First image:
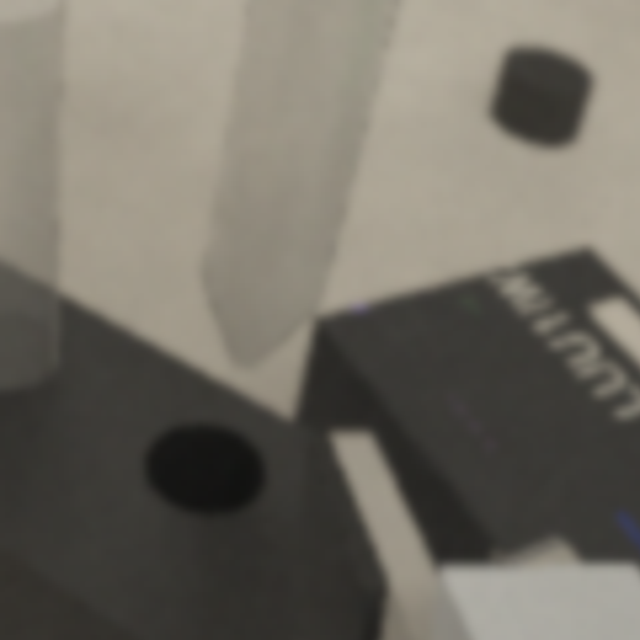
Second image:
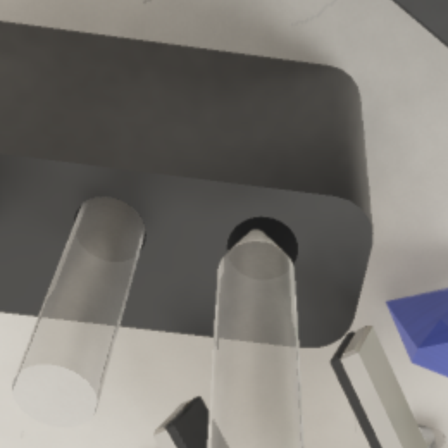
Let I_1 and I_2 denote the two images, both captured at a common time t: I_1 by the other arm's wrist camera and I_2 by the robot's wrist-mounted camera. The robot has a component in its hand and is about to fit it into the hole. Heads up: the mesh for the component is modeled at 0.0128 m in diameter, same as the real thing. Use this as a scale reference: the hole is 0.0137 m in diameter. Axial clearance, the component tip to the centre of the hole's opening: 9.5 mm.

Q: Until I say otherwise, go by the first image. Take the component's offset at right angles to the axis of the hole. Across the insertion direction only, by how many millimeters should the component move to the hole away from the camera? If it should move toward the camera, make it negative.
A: -7.8 mm
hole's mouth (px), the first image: (205,467)
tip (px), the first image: (244,359)
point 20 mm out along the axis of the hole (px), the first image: (225,330)
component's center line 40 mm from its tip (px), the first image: (315,36)
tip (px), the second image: (256,238)
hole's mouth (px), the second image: (262,249)
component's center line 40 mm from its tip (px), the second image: (256,391)
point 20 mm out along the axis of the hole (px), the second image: (257,312)
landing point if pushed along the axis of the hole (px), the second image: (258,210)
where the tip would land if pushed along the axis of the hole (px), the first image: (234,420)
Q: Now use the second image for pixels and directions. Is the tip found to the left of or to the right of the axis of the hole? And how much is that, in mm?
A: left, 1.3 mm
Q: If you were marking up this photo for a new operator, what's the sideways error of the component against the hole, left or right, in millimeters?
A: Left, 1.3 mm
